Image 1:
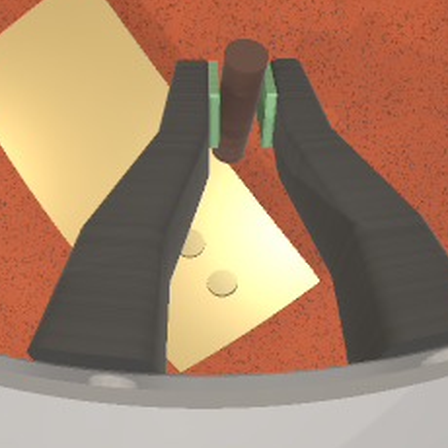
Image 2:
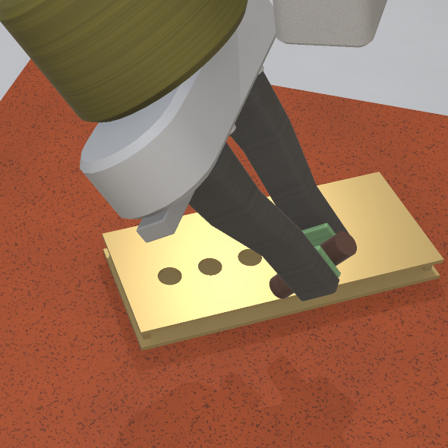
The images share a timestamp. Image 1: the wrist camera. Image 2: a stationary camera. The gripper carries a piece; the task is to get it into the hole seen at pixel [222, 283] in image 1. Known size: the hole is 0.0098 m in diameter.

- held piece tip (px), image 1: [228, 148]
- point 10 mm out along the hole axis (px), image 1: [223, 295]
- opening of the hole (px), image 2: [169, 276]
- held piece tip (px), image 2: [279, 287]
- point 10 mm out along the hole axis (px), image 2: [169, 258]
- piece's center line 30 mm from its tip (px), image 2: [328, 254]
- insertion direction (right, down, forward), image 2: [0.05, 0.75, 0.66]
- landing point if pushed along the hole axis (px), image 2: [277, 305]
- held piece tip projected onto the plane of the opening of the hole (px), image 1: [226, 145]

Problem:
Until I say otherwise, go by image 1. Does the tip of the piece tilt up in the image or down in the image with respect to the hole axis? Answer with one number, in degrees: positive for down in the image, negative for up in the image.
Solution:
34

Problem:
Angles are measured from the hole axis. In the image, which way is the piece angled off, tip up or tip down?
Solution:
Tip down

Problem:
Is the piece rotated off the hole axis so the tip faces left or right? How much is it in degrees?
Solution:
left, 3°

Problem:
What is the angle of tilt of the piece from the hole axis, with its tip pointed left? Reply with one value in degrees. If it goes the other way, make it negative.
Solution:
3

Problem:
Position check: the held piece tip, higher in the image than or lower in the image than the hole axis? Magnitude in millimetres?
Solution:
higher, 44.5 mm

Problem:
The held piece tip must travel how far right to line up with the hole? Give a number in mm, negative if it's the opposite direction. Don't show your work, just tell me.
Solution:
-1.0

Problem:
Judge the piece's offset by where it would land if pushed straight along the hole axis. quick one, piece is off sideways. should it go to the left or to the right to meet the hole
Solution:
to the left
